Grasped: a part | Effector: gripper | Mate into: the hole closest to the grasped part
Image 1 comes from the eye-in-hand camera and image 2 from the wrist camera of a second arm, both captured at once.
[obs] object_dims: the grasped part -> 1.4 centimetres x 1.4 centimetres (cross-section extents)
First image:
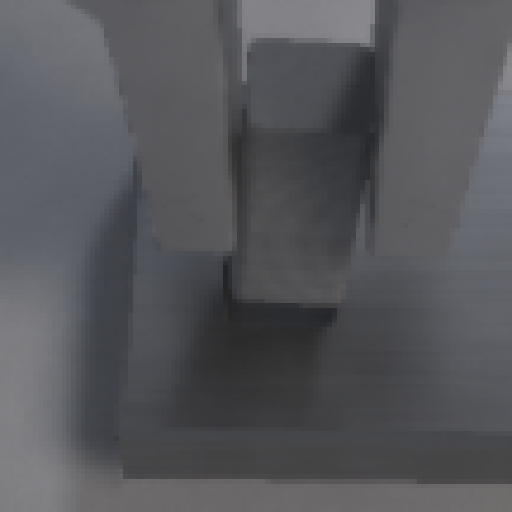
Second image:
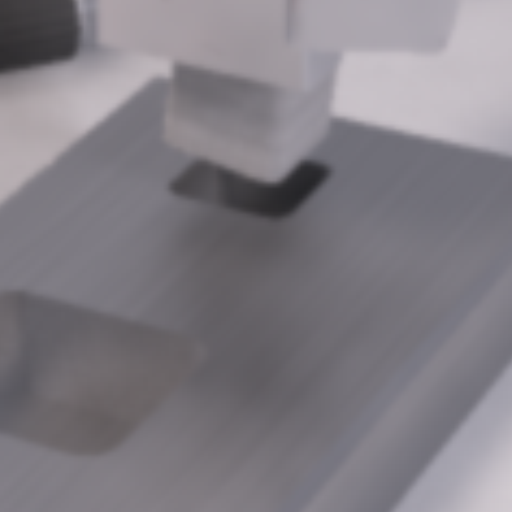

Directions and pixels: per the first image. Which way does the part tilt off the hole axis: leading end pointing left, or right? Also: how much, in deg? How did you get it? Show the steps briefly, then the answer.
Leading end at (287, 259)
30 mm back along its center line: (309, 93)
If it were straight, that would be at (287, 123)
The difference has a component of 22.5 px right
At about 9.27 px/mm, that's 22.5 / 9.27 = 2.4 mm
Its back end leans asin(2.4 / 30) = 5° that way, so its leading end points left
=> left, 5 degrees

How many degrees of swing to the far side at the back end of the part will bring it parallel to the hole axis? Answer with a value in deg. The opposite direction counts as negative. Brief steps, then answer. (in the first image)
If it were straight, the part would be seen about 29° from end-on
It's seen about 37° from end-on
Its back end leans 37 - 29 = 8° to the far side, so its leading end points to the near side
=> -8

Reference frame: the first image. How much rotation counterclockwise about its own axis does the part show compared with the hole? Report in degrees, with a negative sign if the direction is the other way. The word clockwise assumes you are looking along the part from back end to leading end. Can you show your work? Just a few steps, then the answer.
Across its leading end, its midline runs from (231, 255) to (343, 262)
Matched to the hole, that would run from (231, 256) to (343, 262)
So it's rolled about 1° clockwise
=> -1

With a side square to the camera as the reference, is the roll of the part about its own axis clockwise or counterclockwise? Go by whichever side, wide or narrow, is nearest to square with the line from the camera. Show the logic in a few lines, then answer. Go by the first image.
Across its leading end, its midline runs from (231, 255) to (343, 262)
Square to the camera, that would run from (231, 251) to (343, 266)
So it's rolled about 5° counterclockwise
=> counterclockwise
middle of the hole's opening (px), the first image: (279, 279)
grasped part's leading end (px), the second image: (245, 134)
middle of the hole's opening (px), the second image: (250, 179)
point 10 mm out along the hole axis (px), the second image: (253, 95)
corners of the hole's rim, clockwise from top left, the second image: (160, 191), (219, 139), (339, 167), (284, 222)
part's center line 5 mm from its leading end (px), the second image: (251, 95)
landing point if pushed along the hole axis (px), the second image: (244, 182)
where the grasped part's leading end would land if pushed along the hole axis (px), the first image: (287, 280)
